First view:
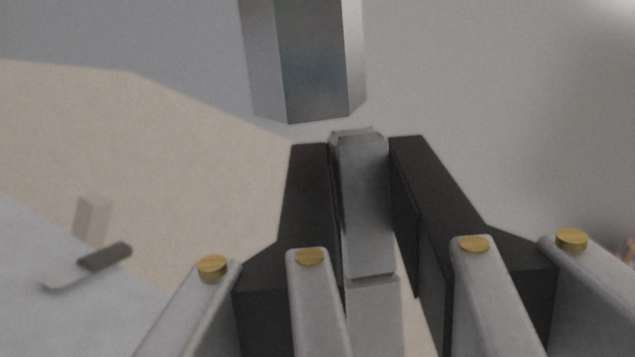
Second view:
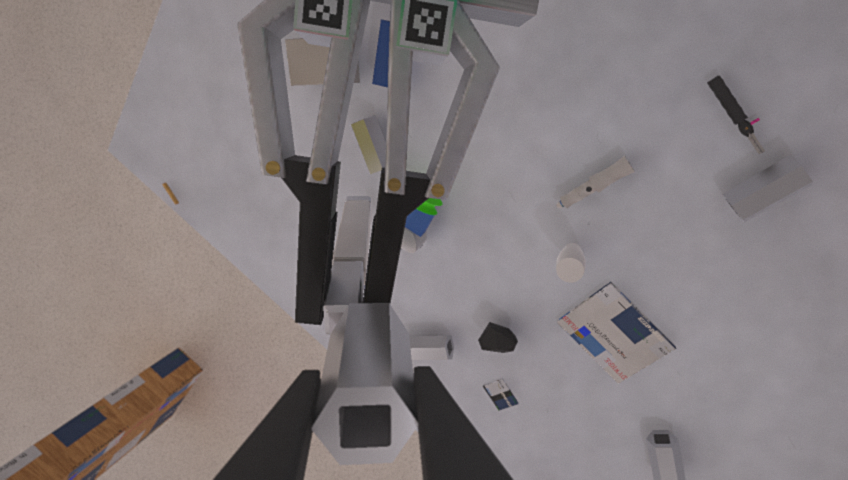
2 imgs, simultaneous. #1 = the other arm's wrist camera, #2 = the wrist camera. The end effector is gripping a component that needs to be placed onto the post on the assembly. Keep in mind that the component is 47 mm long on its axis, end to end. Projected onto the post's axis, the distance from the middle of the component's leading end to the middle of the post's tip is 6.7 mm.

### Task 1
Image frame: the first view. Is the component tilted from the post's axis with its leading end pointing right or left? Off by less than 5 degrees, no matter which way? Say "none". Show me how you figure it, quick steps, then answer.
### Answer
Leading end at [311, 108]
20 mm back along its center line: [302, 21]
If it were straight, that would be at [302, 21]
The difference has a component of 0.7 px right
At about 4.44 px/mm, that's 0.7 / 4.44 = 0.2 mm
Its back end leans asin(0.2 / 20) = 1° that way, so its leading end points left
Final answer: none

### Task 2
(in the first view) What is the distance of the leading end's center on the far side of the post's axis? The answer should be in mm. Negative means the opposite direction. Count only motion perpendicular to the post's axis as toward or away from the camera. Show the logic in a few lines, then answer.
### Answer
The first view: leading end at [311, 108], post at [355, 131]
The second view: leading end at [369, 333], post at [341, 322]
Let g be the gap along the axis, d the offset away from the first view's camera, and s the offset to the right in the first view
s ≈ -10.1 mm
In the first view it looks 6.3 mm out along the axis: 0.99 g + 0.16 d + 0.01 s = 6.3
In the second view it looks 2.5 mm out along the axis: 0.59 g + 0.81 d = 2.5
Solving: g = 6.8 mm, d = -1.8 mm
Final answer: -1.8

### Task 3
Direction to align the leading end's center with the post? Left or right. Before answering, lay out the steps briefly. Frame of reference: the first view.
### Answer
Leading end at [311, 108], post at [355, 131]
Gap along the axis ≈ 6.7 mm
Pushed straight on, it lands at [314, 136]
Its miss has a component of 42.1 px left
Scale that way ≈ 4.15 px/mm
Offset = 42.1 / 4.15 = 10.1 mm
Final answer: right

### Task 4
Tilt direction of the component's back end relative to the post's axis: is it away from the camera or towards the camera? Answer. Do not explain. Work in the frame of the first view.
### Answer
towards
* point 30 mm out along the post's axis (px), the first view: [344, 1]
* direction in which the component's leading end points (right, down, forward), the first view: [0.09, 0.93, 0.37]
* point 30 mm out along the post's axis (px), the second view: [333, 381]
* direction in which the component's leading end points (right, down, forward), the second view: [-0.08, -0.31, 0.95]
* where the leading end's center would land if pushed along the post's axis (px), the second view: [370, 322]

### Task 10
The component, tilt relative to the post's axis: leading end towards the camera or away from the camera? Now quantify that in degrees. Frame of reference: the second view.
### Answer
7 degrees away

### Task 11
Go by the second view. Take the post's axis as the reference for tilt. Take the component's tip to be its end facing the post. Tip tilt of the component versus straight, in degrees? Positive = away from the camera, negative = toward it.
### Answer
+7°
